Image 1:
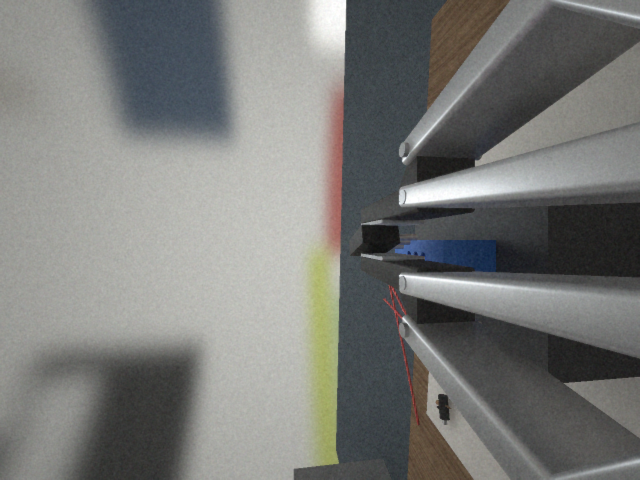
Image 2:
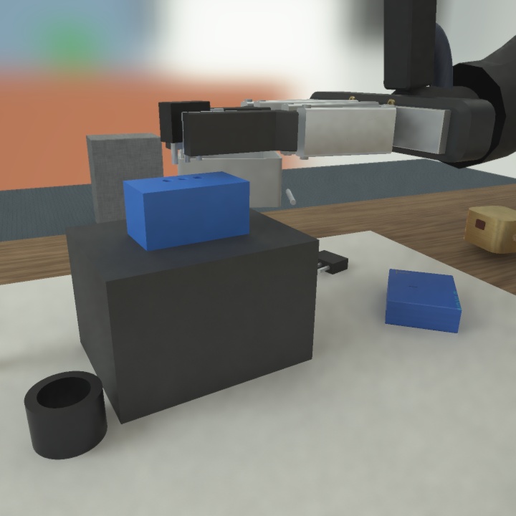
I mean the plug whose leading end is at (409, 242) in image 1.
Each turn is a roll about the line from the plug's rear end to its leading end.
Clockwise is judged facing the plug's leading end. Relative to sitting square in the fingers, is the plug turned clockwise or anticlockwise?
clockwise

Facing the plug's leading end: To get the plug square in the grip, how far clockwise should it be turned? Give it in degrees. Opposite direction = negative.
-18
